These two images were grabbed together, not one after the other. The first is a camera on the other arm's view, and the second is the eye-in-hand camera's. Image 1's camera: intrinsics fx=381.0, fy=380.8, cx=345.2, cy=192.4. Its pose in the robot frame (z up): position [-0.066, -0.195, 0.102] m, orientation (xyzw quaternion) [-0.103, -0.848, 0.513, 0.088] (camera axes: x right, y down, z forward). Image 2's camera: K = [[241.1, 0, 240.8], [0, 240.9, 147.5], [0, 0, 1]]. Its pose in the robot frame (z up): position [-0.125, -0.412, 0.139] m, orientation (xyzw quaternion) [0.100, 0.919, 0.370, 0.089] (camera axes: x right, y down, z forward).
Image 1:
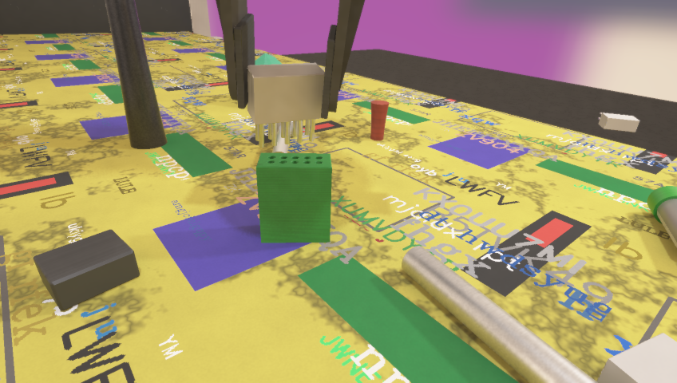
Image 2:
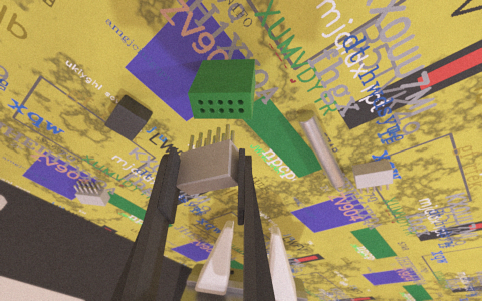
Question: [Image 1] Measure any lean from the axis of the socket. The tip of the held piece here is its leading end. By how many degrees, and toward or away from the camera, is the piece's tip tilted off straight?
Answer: 11 degrees, away from the camera.

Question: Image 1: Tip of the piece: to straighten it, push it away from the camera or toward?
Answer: Toward

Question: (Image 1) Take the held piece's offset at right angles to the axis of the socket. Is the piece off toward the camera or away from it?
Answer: toward

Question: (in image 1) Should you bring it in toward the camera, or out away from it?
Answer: Out away from it

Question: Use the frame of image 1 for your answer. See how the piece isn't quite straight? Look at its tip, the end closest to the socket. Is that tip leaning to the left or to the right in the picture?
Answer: Left

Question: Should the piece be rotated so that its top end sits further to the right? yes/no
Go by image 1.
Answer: no

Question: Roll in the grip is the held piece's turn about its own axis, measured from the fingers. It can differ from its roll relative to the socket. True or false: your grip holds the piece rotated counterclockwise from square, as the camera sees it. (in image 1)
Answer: True

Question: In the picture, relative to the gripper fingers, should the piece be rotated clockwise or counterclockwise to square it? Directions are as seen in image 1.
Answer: It should be rotated clockwise.

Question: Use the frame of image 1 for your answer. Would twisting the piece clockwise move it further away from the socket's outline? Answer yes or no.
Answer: No

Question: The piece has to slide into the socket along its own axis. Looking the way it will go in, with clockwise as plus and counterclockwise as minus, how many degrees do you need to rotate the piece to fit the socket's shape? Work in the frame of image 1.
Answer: +21°

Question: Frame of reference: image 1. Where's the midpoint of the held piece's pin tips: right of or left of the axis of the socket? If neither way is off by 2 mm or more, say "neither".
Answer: left

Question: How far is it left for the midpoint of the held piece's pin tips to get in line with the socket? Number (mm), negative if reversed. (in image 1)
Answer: -3.8
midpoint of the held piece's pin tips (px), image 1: (285, 140)
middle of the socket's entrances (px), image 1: (295, 159)
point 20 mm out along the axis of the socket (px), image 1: (294, 114)
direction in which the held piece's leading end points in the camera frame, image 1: [-0.12, 0.78, 0.61]
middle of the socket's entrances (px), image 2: (220, 106)
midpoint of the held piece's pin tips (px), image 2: (212, 133)
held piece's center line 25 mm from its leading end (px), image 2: (207, 178)
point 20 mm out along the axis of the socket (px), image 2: (214, 132)
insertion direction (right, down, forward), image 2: [0.09, -0.70, 0.71]
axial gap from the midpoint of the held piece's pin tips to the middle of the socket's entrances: 11.7 mm
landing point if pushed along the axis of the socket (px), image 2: (216, 119)
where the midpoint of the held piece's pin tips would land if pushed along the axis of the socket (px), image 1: (286, 167)

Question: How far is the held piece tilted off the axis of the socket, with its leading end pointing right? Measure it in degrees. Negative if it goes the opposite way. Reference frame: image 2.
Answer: -7

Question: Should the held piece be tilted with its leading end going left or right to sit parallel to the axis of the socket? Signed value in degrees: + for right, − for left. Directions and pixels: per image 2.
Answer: 7
